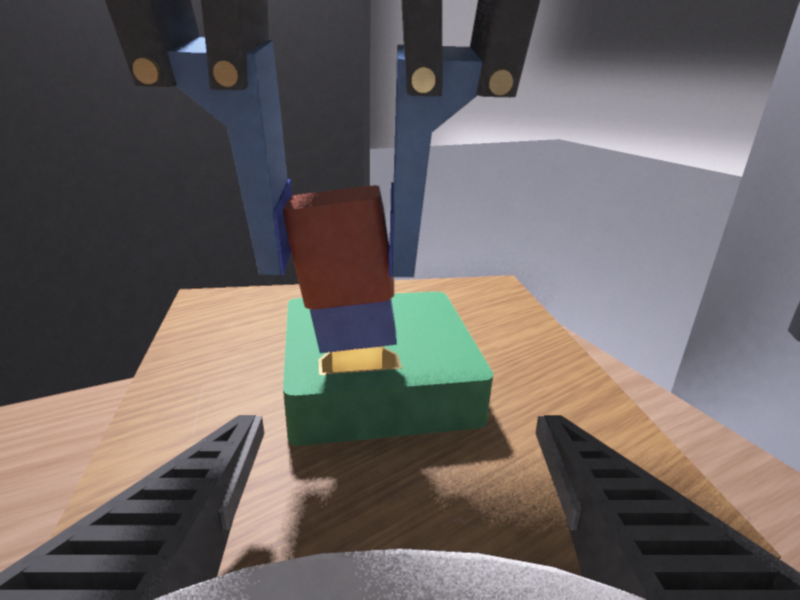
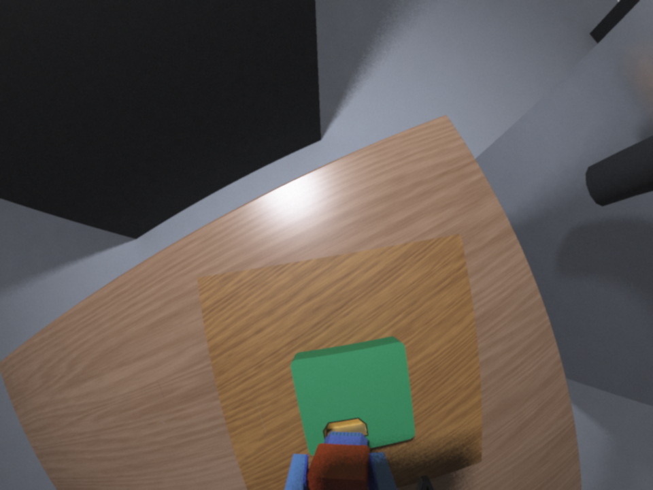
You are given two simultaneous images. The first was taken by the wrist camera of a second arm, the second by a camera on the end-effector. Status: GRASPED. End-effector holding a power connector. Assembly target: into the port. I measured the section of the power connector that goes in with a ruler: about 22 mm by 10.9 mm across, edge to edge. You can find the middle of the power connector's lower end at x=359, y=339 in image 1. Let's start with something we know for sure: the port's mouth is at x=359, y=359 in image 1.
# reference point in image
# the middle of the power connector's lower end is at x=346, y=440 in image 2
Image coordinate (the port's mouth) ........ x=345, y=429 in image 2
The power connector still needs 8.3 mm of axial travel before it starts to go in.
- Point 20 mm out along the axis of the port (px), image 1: x=358, y=300
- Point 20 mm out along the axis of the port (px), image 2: x=347, y=448
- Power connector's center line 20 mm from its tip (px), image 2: x=342, y=461
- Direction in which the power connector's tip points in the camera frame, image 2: [0.15, 0.11, 0.98]
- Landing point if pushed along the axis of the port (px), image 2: x=345, y=433
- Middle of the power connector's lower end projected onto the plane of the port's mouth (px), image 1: x=359, y=363
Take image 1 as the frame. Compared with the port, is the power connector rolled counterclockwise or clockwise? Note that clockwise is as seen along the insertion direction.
Clockwise
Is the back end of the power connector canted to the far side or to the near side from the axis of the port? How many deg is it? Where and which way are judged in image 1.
Near side, 1 degree
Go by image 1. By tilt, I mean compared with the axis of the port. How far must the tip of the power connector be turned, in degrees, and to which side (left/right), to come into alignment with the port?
9 degrees, left
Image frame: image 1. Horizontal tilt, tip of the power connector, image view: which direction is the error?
Right
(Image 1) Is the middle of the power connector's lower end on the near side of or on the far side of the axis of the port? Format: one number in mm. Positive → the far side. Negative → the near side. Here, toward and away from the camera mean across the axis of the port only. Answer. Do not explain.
-2.2
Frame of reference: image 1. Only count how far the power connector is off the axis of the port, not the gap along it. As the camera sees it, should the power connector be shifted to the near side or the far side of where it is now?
the far side
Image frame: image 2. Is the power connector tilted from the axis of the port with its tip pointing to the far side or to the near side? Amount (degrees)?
0 degrees
